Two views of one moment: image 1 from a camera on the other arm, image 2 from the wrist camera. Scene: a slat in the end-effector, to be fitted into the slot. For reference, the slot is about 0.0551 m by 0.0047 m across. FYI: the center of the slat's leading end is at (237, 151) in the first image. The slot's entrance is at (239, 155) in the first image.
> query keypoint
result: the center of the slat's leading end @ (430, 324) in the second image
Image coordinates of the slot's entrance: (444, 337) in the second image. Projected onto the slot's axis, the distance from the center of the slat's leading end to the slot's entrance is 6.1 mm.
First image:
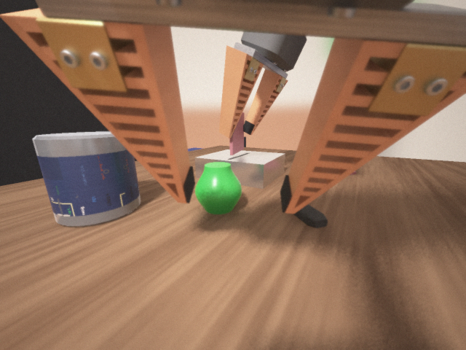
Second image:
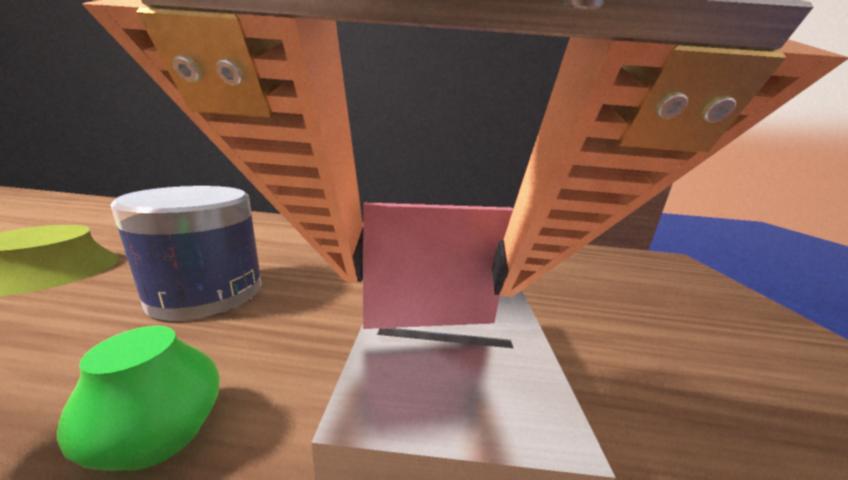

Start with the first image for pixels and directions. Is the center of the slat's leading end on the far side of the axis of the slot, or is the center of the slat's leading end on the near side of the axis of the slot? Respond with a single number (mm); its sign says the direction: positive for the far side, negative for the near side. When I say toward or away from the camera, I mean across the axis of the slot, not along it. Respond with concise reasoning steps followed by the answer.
The first image: lower end at (237, 151), slot at (239, 155)
The second image: lower end at (430, 324), slot at (444, 337)
Let g be the gap along the axis, d the offset away from the first image's camera, and s the offset to the right in the first image
s ≈ -2.7 mm
In the first image it looks 5.0 mm out along the axis: 0.98 g + 0.17 d = 5.0
In the second image it looks -6.0 mm across the axis (right is positive): 0.84 d + 0.54 s = -6.0
Solving: g = 6.0 mm, d = -5.4 mm
=> -5.4
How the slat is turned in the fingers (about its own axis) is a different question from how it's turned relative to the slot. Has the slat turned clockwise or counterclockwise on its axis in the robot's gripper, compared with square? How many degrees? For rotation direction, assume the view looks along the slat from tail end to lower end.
13° counterclockwise
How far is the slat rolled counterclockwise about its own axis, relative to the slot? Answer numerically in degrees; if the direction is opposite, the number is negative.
+13
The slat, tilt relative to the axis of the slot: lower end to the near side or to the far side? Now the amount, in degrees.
0°
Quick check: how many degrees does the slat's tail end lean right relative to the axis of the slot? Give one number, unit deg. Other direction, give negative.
0
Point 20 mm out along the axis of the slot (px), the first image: (239, 140)
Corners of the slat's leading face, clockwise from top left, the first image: (229, 155), (241, 149), (243, 149), (232, 155)
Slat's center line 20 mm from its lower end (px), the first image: (237, 135)
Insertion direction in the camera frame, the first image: [0.02, 0.96, 0.27]
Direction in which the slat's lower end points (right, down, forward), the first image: [0.01, 0.97, 0.26]
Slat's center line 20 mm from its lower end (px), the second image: (435, 280)
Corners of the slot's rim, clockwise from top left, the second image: (379, 327), (510, 340), (512, 347), (376, 334)
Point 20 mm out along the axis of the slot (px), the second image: (448, 295)
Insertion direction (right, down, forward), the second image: [-0.07, 0.94, 0.35]
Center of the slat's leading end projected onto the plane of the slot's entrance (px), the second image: (429, 336)
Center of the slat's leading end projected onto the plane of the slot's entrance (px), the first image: (237, 156)
